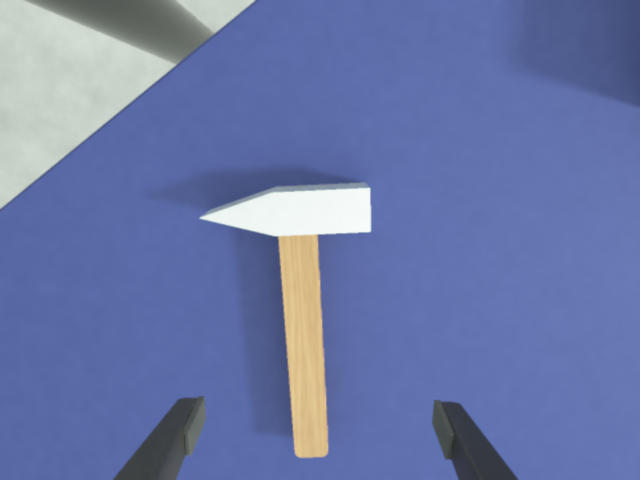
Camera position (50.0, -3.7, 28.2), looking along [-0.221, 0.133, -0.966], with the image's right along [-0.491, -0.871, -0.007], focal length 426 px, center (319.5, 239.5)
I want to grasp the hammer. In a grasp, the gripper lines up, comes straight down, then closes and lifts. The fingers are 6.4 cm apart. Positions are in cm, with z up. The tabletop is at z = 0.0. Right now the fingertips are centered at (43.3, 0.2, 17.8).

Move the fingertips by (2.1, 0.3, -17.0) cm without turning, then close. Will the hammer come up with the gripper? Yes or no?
No

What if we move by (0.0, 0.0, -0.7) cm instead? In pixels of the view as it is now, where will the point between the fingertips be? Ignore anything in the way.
(319, 393)

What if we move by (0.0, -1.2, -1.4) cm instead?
(354, 362)
